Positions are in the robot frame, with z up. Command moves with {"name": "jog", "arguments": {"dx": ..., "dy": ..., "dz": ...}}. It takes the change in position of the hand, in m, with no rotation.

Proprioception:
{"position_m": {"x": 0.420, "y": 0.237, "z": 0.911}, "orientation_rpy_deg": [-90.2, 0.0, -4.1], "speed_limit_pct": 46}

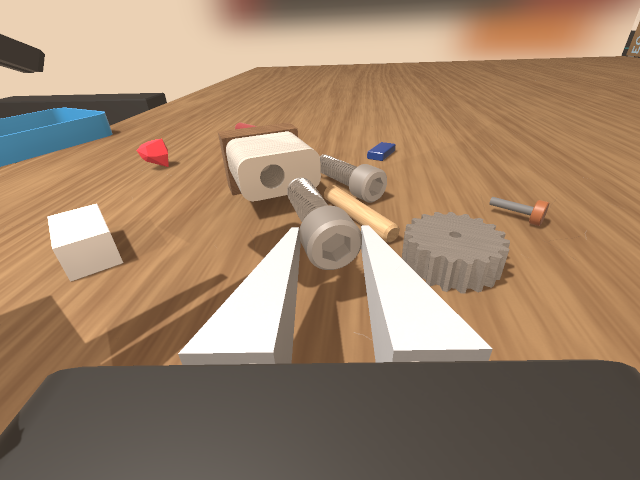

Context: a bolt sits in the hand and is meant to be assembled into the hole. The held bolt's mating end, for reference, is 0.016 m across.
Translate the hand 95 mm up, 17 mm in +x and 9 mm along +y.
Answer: {"name": "jog", "arguments": {"dx": 0.017, "dy": 0.009, "dz": 0.095}}
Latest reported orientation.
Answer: [-90.2, 0.0, -4.1]
